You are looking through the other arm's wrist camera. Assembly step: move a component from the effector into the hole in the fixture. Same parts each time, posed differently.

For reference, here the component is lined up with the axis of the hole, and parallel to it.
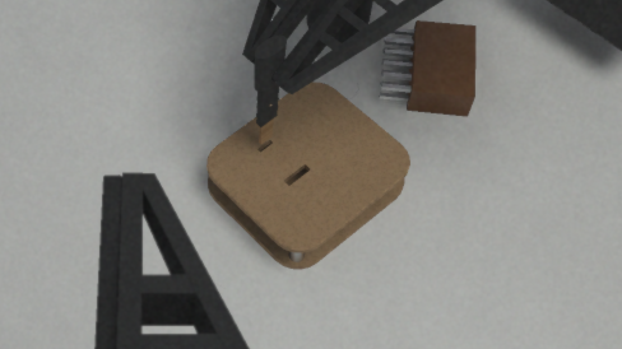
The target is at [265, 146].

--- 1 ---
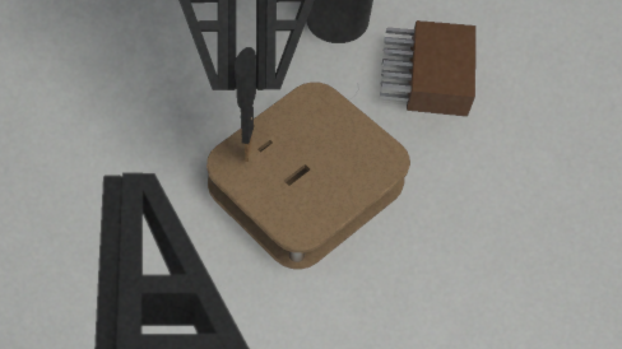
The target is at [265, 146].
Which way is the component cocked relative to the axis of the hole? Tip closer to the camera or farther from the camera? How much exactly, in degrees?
2 deg closer
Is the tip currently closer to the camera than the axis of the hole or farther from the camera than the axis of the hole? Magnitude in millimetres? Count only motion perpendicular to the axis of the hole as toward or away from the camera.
5 mm closer
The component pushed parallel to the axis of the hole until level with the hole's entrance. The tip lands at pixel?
[248, 158]
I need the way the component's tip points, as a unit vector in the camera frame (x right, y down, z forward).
[0.11, 0.53, 0.84]

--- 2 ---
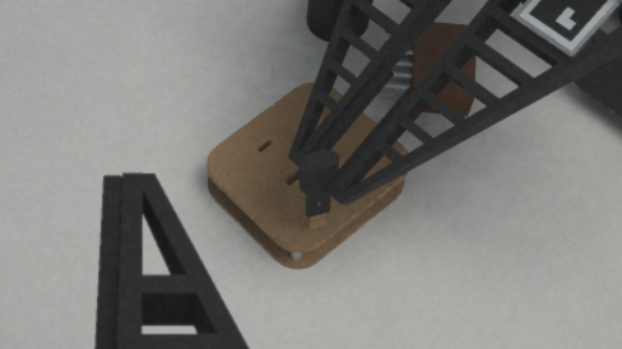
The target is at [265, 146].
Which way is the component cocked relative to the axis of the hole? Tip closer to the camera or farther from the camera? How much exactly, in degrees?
8 deg farther
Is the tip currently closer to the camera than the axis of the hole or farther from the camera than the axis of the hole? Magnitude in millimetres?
29 mm closer
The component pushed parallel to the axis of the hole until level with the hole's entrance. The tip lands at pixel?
[316, 229]
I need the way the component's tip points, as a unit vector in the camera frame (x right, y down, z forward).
[0.16, 0.38, 0.91]

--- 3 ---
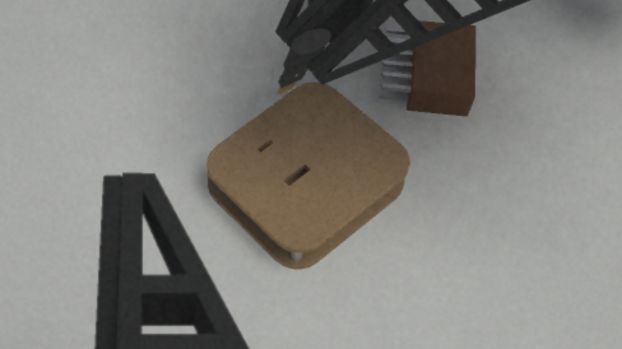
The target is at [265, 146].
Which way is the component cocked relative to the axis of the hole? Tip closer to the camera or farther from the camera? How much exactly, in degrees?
21 deg farther
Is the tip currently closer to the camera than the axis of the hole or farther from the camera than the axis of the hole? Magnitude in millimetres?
5 mm farther
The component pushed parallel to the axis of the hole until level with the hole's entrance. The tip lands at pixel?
[281, 133]
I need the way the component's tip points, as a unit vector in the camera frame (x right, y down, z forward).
[0.00, 0.14, 0.99]

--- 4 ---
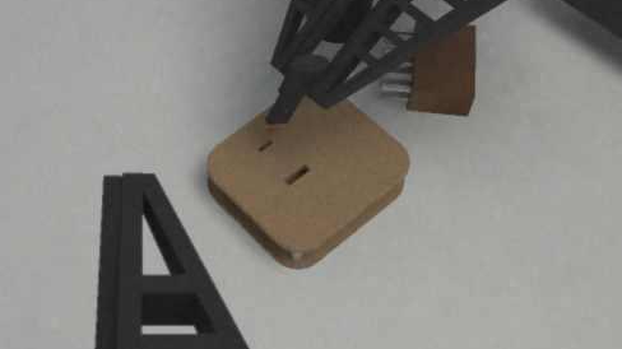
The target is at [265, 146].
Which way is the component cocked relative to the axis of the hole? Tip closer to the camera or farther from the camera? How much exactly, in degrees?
6 deg farther
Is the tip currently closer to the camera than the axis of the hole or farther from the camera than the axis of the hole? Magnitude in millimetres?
2 mm farther
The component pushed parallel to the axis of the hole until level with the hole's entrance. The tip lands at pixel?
[266, 141]
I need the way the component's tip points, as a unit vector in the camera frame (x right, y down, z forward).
[-0.15, 0.37, 0.92]
